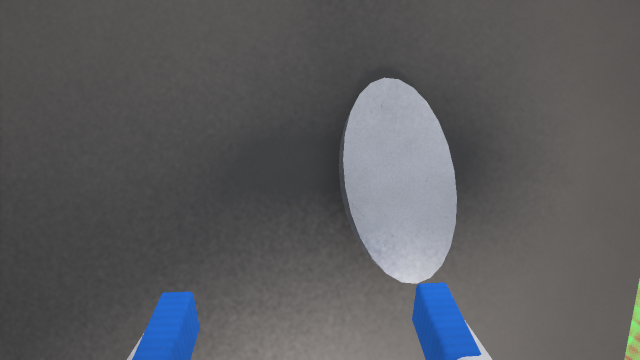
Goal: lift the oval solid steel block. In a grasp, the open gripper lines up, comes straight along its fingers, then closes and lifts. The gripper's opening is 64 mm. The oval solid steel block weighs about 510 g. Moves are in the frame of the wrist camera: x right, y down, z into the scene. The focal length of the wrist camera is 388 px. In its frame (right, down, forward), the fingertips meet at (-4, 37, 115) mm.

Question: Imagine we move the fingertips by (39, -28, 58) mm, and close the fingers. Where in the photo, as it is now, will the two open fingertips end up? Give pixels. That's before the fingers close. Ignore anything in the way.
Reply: (326, 202) and (468, 199)

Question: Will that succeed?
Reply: Yes.

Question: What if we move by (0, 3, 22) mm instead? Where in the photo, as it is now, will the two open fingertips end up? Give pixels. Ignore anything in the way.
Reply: (216, 297) and (399, 291)

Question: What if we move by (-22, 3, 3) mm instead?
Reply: (127, 316) and (340, 308)

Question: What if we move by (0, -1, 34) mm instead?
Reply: (225, 276) and (392, 271)

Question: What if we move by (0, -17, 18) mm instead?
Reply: (213, 242) and (401, 236)

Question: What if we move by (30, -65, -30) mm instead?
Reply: (293, 55) and (583, 52)
